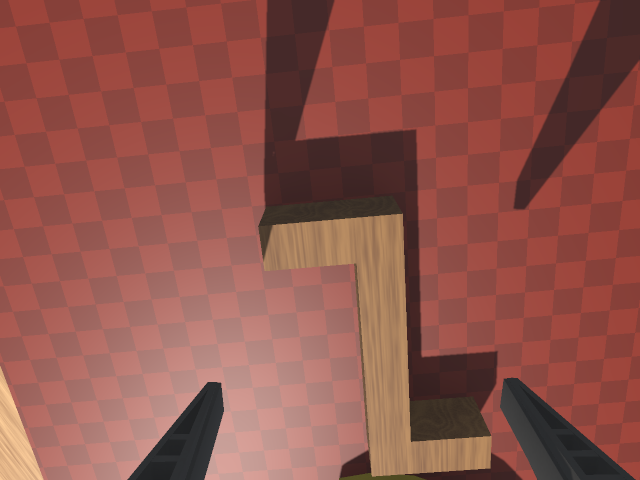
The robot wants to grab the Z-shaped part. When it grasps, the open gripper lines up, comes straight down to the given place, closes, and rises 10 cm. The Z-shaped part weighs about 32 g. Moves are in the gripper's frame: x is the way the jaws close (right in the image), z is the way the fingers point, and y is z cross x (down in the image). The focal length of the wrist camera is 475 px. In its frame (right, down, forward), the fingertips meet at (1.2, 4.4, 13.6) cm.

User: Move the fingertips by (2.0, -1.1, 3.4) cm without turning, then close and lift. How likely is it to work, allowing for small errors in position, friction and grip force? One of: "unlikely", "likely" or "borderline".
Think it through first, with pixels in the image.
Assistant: Open fingertips: (298, 304) and (529, 301)
Their height above the table: 1.2 cm
Way in: clear.
The fingers overlap it by 1.0 cm from their tips.
Width at the pads: 1.5 cm
Once gripped, the pads press on it head-on.
Weight: about 32 g
Center of mass: (381, 341), 1.5 cm horizontally from the middle of where it's gripped
The pads can hold that.
Answer: likely
